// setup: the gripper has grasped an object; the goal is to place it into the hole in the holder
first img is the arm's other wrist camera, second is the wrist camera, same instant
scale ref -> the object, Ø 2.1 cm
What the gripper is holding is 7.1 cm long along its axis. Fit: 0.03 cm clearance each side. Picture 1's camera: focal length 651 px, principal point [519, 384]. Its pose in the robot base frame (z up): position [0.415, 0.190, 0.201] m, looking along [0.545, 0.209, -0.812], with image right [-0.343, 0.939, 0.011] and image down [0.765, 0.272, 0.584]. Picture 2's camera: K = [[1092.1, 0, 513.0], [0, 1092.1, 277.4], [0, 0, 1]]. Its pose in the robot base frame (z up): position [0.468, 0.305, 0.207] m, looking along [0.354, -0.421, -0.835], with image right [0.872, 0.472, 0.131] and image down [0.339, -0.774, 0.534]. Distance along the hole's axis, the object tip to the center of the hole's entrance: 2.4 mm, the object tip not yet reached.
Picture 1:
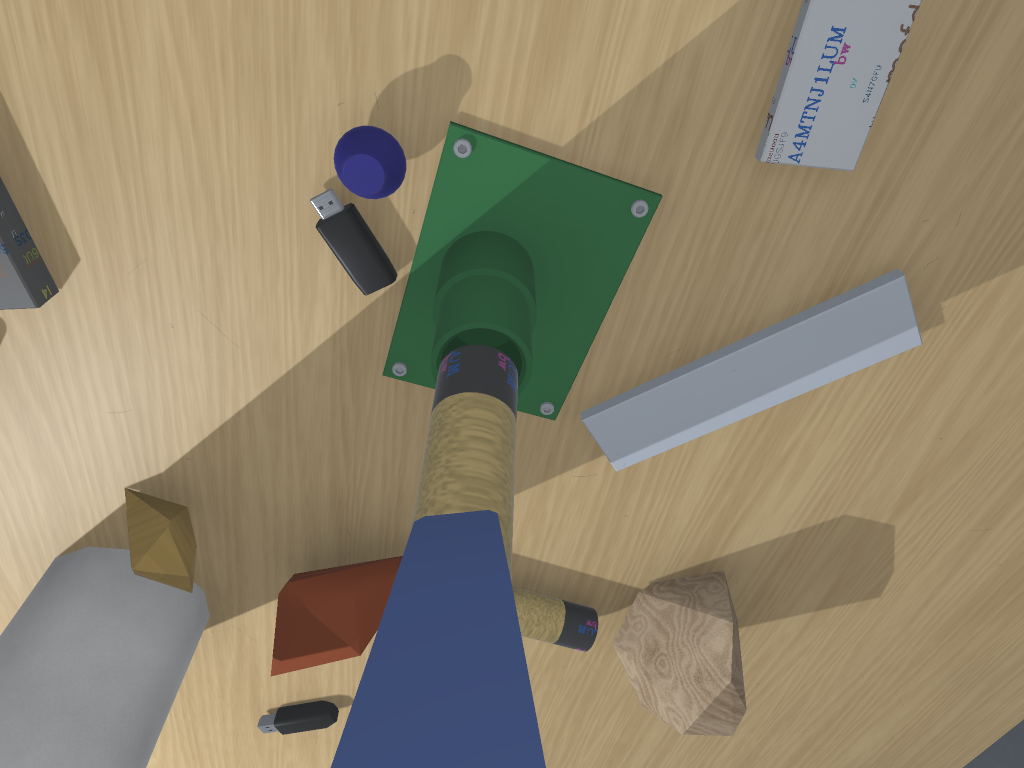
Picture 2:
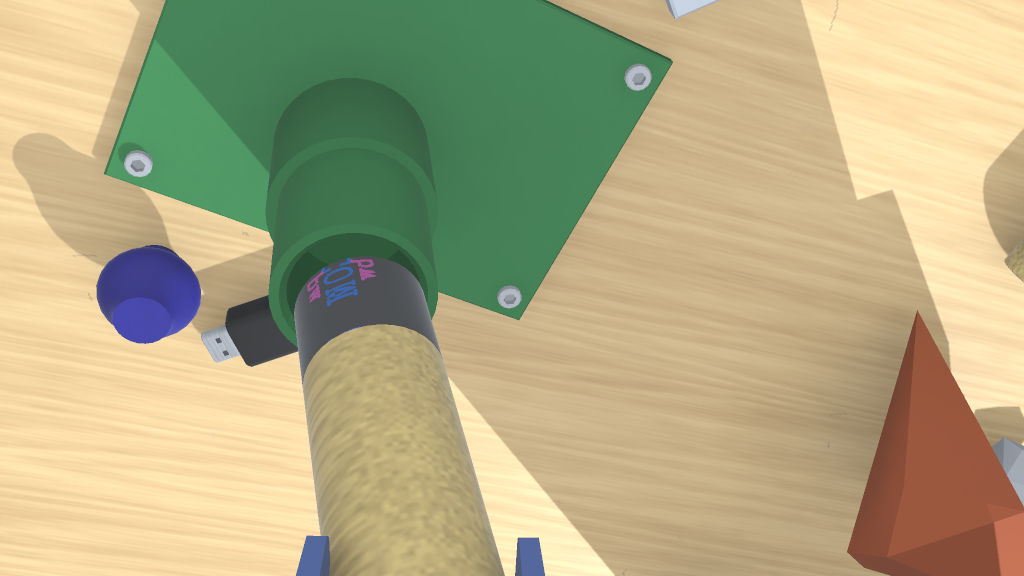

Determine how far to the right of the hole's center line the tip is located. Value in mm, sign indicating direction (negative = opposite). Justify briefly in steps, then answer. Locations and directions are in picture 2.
Tip at [360, 309], hole at [354, 296]
Gap along the axis ≈ 2.4 mm
Pushed straight in, it lands at [360, 301]
Its miss has a component of 5.8 px to the right
Scale that way ≈ 6.22 px/mm
Offset = 5.8 / 6.22 = 0.9 mm
=> 0.9

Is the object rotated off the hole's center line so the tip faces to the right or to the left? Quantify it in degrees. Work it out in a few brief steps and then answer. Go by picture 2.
Tip at [360, 309]
50 mm back along its center line: [408, 544]
If it were straight, that would be at [366, 537]
The difference has a component of 42.2 px to the right
At about 8.16 px/mm, that's 42.2 / 8.16 = 5.2 mm
Its tail end leans asin(5.2 / 50) = 6° that way, so its tip points to the left
=> Left, 6 deg

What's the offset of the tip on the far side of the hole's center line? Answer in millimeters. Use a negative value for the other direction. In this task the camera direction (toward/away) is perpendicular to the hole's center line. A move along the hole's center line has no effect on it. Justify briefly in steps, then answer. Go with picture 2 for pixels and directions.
Picture 2: tip at [360, 309], hole at [354, 296]
Picture 1: tip at [478, 375], hole at [481, 366]
Let g be the gap along the axis, d the offset away from picture 2's camera, and s the offset to the right in picture 2
s ≈ 0.9 mm
In picture 2 it looks 2.0 mm out along the axis: 0.55 g + 0.84 d = 2.0
In picture 1 it looks -0.7 mm across the axis (right is positive): -0.98 d + 0.17 s = -0.7
Solving: g = 2.3 mm, d = 0.9 mm
=> 0.9

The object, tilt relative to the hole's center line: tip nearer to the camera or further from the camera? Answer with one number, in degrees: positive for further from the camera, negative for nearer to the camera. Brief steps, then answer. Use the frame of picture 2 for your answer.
If it were straight, the object would be seen about 34° from end-on
It's seen about 37° from end-on
Its tail end leans 37 - 34 = 3° further from the camera, so its tip points nearer to the camera
=> -3

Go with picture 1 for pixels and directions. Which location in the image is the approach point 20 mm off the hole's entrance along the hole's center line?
[478, 413]

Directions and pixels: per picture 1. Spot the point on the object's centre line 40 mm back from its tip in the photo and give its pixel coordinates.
[466, 495]

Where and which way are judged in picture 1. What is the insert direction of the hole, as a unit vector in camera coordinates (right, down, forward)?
[-0.01, -0.58, 0.81]

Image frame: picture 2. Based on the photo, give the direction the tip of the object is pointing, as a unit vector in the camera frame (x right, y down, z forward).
[-0.23, -0.56, 0.79]

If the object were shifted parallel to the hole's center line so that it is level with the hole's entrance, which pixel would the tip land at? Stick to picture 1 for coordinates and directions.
[478, 369]

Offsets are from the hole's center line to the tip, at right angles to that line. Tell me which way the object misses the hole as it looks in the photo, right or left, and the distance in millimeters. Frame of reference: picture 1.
Left, 0.7 millimeters

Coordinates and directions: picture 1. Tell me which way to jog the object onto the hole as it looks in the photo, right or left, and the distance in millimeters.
Right, 0.7 millimeters
